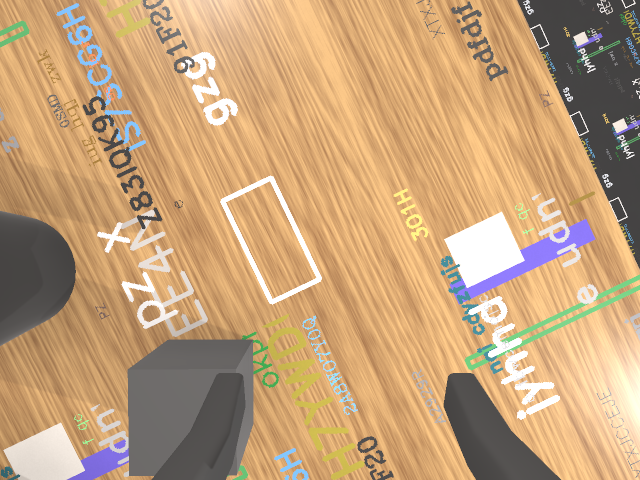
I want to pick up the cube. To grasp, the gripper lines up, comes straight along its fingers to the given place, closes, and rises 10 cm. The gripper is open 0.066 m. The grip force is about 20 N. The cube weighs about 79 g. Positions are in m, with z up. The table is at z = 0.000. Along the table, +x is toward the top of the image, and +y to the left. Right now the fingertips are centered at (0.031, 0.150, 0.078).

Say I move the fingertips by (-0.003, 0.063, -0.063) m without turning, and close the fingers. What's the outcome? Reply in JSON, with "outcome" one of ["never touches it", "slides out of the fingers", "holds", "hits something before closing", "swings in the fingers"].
{"outcome": "holds"}

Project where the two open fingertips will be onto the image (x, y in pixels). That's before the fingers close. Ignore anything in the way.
(137, 344) and (273, 344)

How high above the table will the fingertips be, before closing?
0.015 m

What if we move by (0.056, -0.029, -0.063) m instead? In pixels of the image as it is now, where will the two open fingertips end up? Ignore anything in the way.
(327, 223) and (463, 224)

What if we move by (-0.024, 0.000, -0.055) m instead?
(265, 395) and (406, 395)

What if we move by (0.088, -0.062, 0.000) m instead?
(435, 121) and (637, 123)

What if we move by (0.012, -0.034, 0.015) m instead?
(353, 371) and (579, 372)

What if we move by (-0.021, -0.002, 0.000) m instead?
(250, 455) and (450, 455)

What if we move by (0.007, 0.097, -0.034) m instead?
(21, 343) and (183, 343)
